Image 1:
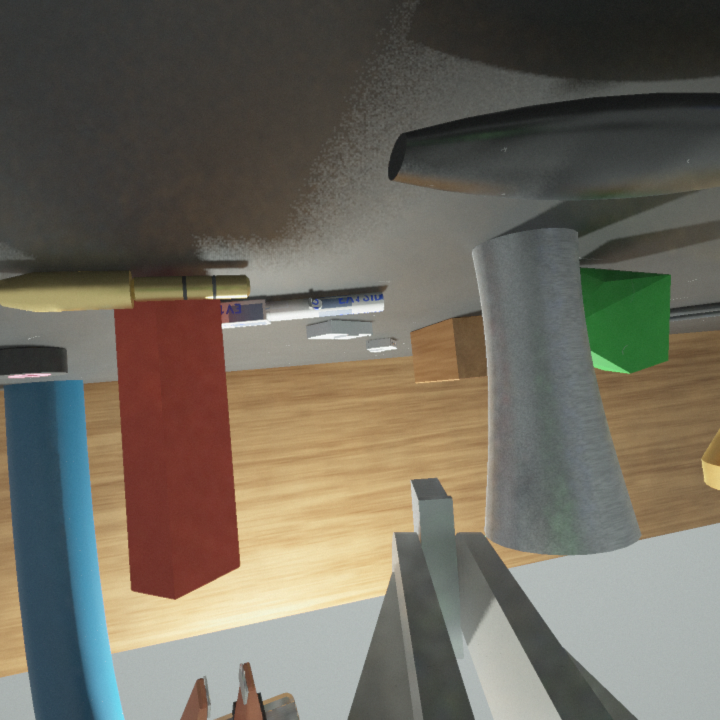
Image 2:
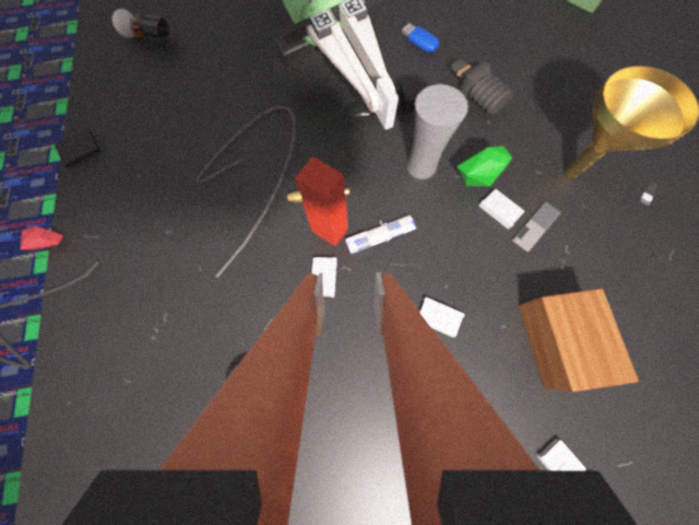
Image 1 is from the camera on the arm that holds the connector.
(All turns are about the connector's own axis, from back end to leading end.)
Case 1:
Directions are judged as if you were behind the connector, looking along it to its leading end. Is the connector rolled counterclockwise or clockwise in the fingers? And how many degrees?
Counterclockwise, 4.1°
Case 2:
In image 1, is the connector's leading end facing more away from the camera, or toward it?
Away
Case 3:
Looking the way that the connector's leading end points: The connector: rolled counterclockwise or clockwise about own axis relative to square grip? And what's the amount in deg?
Counterclockwise, 4.1°
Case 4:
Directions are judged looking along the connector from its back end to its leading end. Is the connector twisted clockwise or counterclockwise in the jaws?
Counterclockwise
